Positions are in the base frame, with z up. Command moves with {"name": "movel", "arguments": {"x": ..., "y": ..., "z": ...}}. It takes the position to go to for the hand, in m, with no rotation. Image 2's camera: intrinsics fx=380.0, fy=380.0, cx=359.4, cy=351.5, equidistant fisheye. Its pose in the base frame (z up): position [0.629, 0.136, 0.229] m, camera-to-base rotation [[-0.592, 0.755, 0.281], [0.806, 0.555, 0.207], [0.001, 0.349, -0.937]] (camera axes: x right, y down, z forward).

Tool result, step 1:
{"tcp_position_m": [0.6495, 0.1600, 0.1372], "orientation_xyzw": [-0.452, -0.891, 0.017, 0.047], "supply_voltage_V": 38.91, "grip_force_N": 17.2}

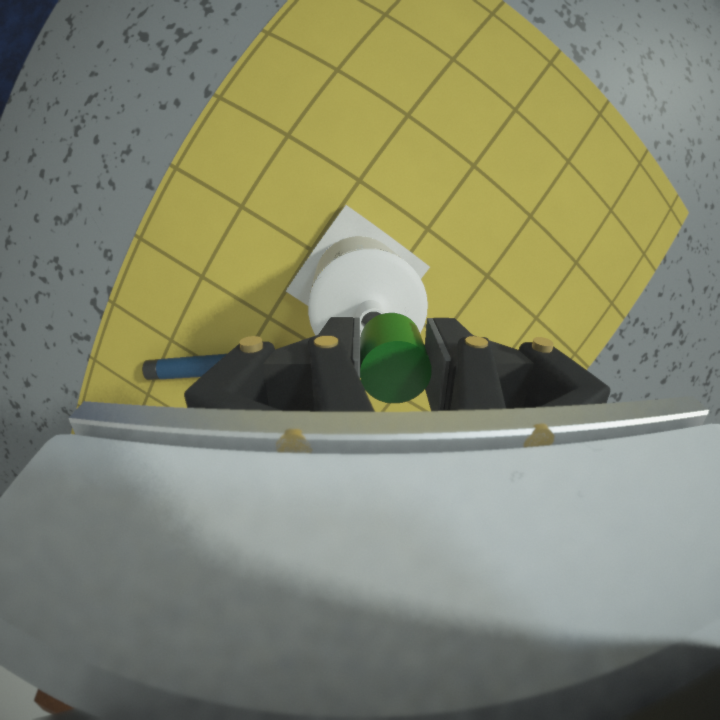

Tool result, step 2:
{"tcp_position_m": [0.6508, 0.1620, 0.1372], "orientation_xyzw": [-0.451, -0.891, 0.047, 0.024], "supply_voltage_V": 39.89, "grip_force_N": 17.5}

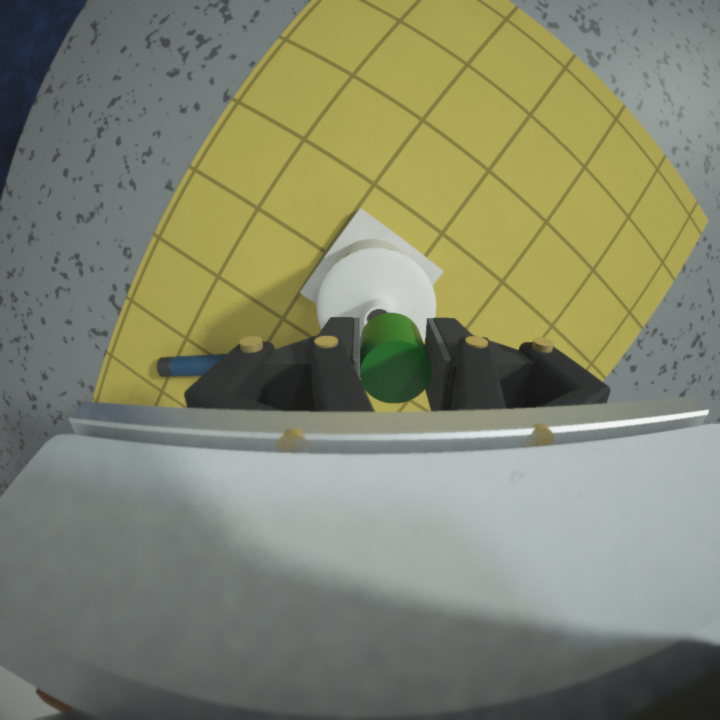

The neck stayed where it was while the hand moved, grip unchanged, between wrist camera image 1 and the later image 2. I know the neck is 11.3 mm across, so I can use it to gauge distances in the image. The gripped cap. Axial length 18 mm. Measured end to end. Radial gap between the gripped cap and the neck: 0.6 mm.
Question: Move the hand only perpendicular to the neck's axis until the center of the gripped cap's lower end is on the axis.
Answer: {"name": "movel", "arguments": {"x": 0.6554, "y": 0.1637, "z": 0.1372}}
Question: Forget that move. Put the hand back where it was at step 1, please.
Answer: {"name": "movel", "arguments": {"x": 0.6495, "y": 0.1600, "z": 0.1372}}
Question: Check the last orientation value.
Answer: [-0.451, -0.891, 0.047, 0.024]
